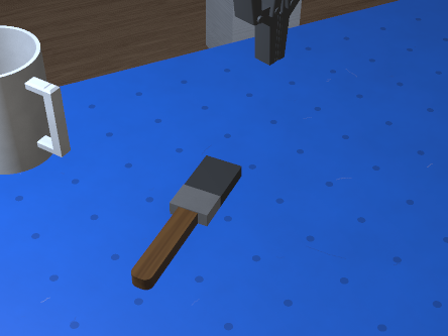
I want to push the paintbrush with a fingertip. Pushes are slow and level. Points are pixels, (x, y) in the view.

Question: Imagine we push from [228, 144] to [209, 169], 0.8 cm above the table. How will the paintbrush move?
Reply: It slides along with almost no turn.
